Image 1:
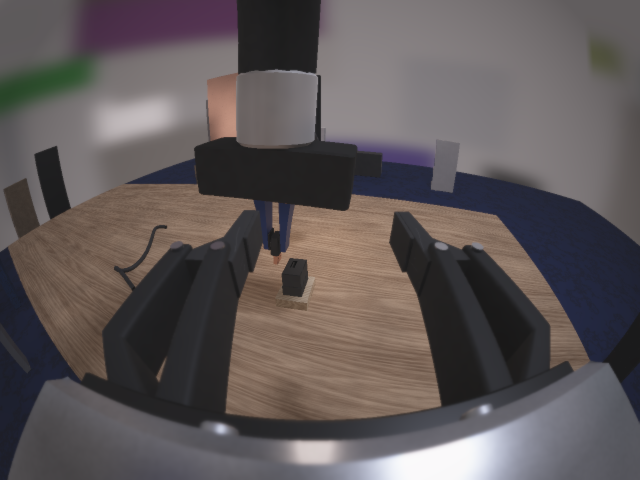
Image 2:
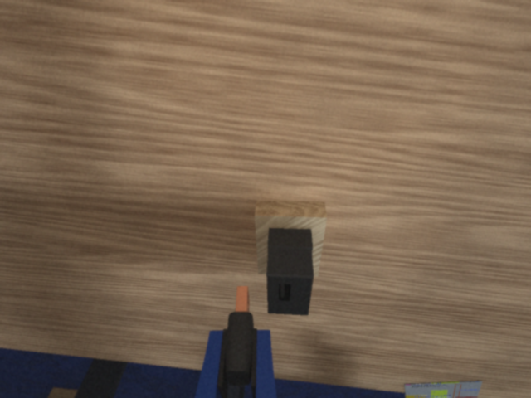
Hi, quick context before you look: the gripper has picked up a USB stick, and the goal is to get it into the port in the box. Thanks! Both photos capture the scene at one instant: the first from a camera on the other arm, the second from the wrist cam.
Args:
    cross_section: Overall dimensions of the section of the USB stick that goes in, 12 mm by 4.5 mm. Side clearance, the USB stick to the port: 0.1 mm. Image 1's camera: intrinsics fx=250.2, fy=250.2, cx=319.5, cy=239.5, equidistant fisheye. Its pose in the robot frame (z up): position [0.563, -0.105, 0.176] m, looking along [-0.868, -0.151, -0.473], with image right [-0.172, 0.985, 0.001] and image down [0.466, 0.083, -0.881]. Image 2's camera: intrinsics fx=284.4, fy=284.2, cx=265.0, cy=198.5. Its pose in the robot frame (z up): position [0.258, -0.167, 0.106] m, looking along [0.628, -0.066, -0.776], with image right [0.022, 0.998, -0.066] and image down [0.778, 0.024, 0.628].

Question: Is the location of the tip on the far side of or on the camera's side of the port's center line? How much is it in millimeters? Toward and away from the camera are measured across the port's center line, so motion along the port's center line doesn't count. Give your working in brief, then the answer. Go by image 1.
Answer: Image 1: tip at (277, 261), port at (293, 264)
Image 2: tip at (243, 293), port at (284, 292)
Let g be the gap along the axis, d the offset away from image 1's camera, and s the offset to the right in image 1
s ≈ -16.0 mm
In image 1 it looks 4.1 mm out along the axis: 0.83 g + 0.55 d + 0.02 s = 4.1
In image 2 it looks 1.0 mm out along the axis: 0.84 g - 0.52 d - 0.17 s = 1.0
Solving: g = 1.5 mm, d = 5.8 mm
Final answer: Far side, 5.8 mm
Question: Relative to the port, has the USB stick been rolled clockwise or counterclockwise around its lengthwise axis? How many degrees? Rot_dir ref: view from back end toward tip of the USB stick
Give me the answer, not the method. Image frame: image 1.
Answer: Clockwise, 1°
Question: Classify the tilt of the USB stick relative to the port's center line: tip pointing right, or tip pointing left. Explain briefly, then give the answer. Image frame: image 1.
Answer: Tip at (277, 261)
30 mm back along its center line: (276, 235)
If it were straight, that would be at (275, 234)
The difference has a component of 1.6 px right
At about 1.05 px/mm, that's 1.6 / 1.05 = 1.5 mm
Its back end leans asin(1.5 / 30) = 3° that way, so its tip points left
Final answer: Left
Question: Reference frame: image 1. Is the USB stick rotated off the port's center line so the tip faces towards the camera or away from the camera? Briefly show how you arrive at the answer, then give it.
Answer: If it were straight, the USB stick would be seen about 57° from end-on
It's seen about 54° from end-on
Its back end leans 57 - 54 = 3° towards the camera, so its tip points away from the camera
Final answer: Away
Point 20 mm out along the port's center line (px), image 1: (292, 246)
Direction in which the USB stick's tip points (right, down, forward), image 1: [-0.06, 0.85, 0.52]
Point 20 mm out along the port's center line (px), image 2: (283, 341)
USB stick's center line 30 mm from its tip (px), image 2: (238, 374)
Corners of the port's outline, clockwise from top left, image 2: (279, 283), (290, 284), (289, 300), (278, 300)
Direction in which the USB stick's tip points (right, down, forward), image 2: [-0.01, -0.66, 0.75]
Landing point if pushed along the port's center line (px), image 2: (244, 290)
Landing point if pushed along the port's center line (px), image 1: (277, 262)
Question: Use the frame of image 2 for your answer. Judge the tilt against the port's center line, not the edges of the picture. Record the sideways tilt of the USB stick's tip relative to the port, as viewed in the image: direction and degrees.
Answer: Left, 4°
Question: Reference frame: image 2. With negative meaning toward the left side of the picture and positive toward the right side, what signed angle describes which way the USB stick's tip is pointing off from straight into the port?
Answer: -4°
